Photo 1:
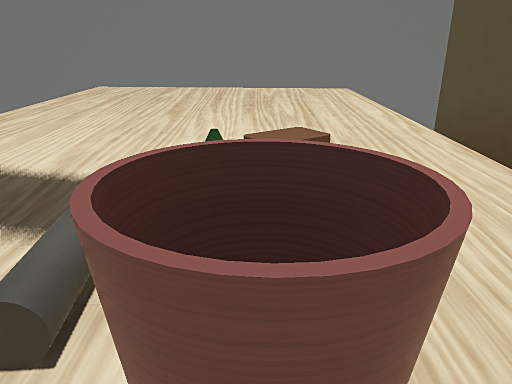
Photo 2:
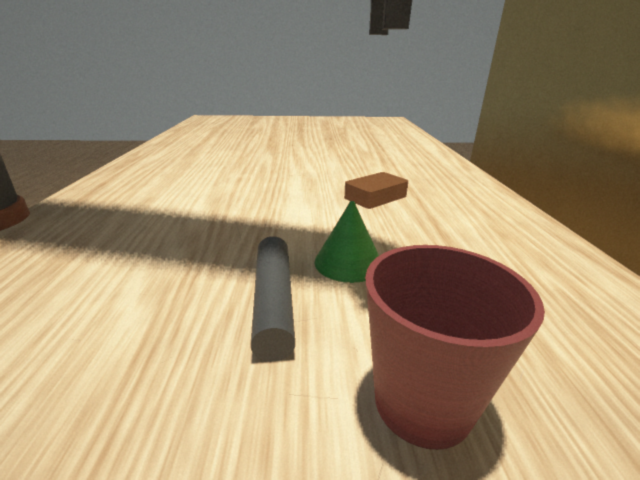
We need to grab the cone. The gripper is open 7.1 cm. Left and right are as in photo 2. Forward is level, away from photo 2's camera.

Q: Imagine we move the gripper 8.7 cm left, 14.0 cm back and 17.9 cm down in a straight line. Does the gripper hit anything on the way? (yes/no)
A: yes
